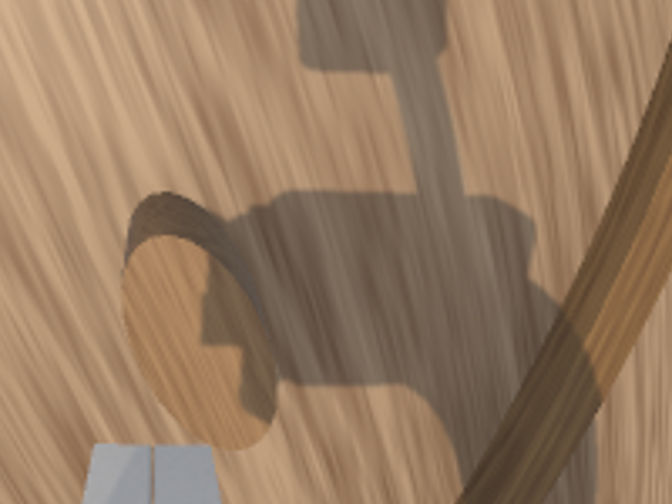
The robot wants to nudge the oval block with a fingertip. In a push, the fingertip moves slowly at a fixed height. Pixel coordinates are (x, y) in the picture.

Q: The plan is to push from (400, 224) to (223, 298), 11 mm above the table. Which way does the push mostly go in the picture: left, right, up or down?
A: left

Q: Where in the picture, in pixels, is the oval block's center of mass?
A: (199, 322)

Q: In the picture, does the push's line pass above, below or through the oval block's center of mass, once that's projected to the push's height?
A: Through it

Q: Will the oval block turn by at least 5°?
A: No
